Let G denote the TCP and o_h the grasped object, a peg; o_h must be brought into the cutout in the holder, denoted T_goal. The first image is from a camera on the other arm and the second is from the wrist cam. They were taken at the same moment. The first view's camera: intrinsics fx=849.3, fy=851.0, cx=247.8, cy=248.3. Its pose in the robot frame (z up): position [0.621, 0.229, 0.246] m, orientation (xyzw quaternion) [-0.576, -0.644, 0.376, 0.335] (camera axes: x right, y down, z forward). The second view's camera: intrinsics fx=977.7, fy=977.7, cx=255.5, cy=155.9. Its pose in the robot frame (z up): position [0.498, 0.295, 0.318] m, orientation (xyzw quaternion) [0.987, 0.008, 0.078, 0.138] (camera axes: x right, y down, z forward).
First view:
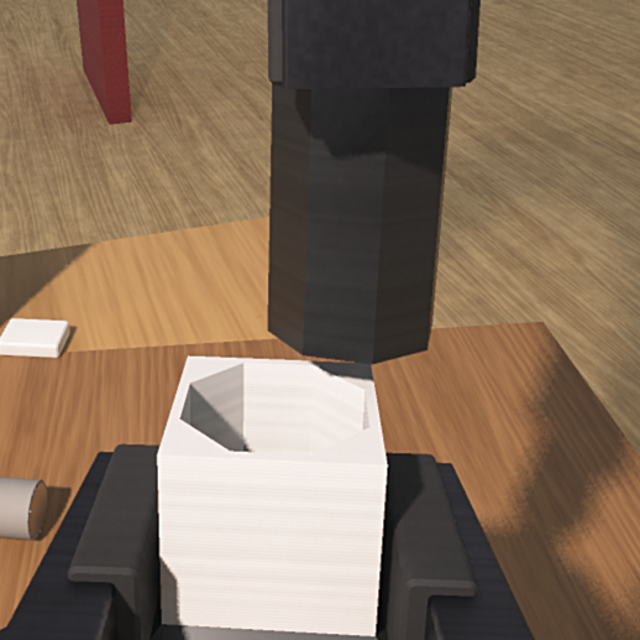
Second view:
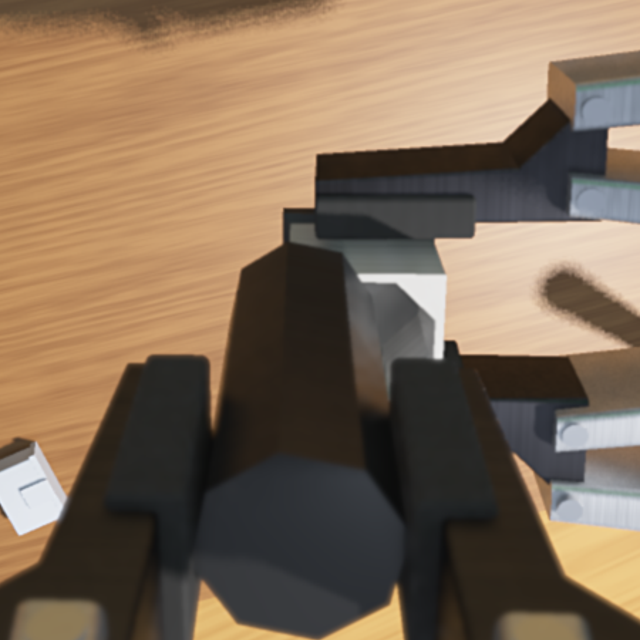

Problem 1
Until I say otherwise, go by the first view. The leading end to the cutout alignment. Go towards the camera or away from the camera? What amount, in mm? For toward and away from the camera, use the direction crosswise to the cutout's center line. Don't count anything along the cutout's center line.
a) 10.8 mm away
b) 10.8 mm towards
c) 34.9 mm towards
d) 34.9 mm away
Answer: b
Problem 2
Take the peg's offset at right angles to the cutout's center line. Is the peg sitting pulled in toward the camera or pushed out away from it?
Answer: Pushed out away from the camera, 10.8 mm.
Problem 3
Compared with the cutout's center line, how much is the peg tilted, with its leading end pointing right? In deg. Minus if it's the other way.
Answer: 0
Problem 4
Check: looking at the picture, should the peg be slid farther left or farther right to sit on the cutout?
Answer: Farther left
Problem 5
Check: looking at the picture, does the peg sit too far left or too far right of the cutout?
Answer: Too far right
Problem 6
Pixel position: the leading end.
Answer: [350, 327]
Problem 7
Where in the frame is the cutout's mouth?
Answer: [275, 404]
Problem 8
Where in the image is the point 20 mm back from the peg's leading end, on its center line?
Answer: [358, 178]
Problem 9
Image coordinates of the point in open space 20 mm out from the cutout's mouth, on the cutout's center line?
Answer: [279, 248]
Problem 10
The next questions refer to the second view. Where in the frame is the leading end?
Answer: [300, 307]
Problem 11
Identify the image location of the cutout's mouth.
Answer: [365, 345]
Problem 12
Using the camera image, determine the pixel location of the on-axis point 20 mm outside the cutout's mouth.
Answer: [374, 410]
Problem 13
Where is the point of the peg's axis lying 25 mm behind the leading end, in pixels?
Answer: [300, 389]
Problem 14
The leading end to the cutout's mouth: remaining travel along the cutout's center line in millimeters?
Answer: 5.9 mm
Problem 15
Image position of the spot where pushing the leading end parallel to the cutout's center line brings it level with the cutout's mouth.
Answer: [300, 291]
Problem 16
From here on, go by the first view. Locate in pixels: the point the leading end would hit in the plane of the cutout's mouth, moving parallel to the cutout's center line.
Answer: [348, 368]
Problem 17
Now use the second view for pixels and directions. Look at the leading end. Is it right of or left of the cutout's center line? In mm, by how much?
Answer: 9.8 mm left
